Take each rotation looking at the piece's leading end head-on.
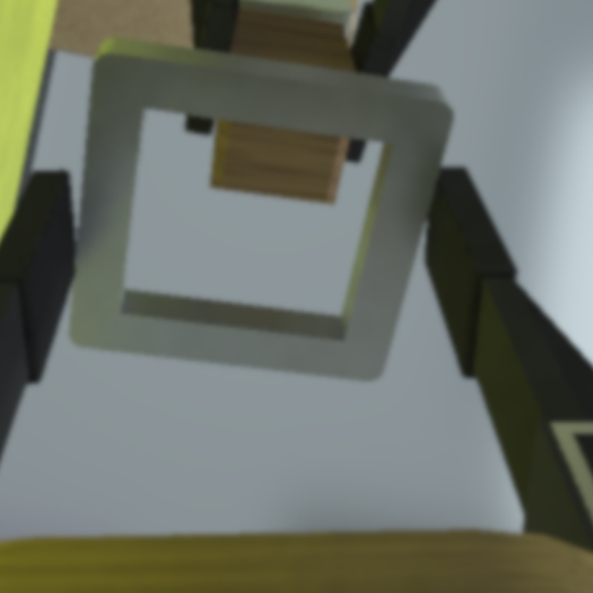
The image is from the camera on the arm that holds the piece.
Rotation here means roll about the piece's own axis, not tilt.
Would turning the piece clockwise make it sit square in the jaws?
yes
